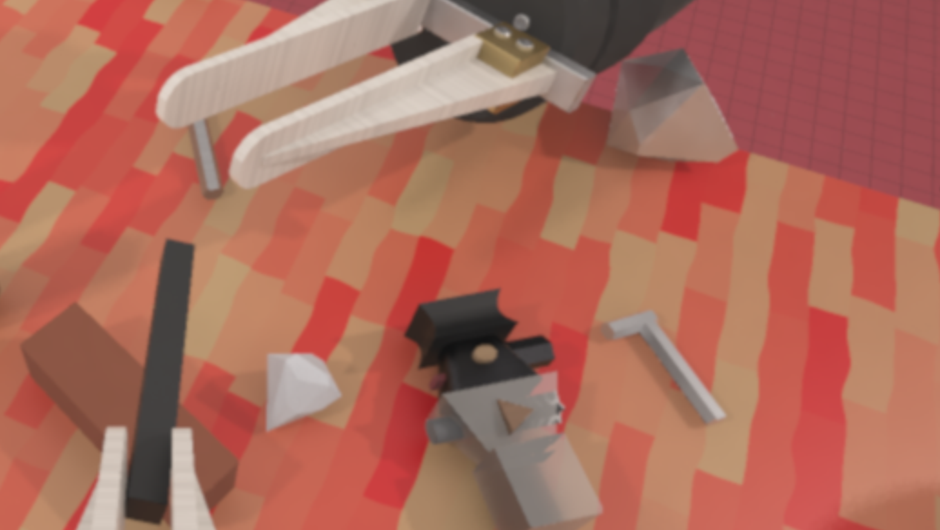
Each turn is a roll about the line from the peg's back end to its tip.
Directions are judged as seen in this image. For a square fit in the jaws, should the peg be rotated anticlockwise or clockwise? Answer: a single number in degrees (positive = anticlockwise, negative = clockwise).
11
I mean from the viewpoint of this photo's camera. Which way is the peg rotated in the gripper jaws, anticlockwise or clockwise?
clockwise
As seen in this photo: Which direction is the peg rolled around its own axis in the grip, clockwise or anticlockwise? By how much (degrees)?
11° clockwise
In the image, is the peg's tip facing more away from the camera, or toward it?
away
